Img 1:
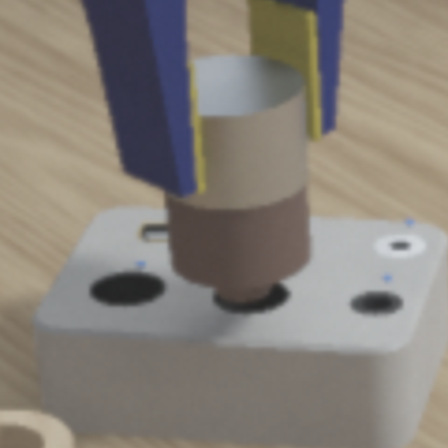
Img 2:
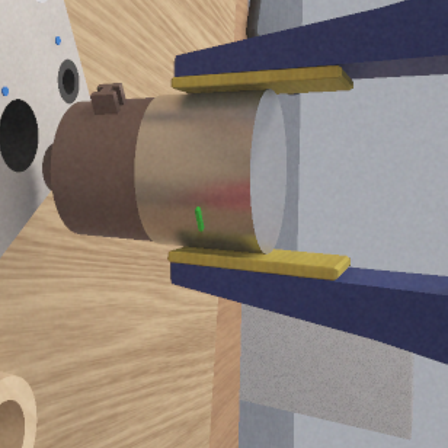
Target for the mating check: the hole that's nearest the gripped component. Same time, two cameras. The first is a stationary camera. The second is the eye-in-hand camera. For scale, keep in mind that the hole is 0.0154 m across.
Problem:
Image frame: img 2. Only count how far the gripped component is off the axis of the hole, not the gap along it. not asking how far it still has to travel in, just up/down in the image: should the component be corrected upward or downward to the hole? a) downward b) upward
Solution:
b

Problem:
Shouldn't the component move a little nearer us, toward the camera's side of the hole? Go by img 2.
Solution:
Yes

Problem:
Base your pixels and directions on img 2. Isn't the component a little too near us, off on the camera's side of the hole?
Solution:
No
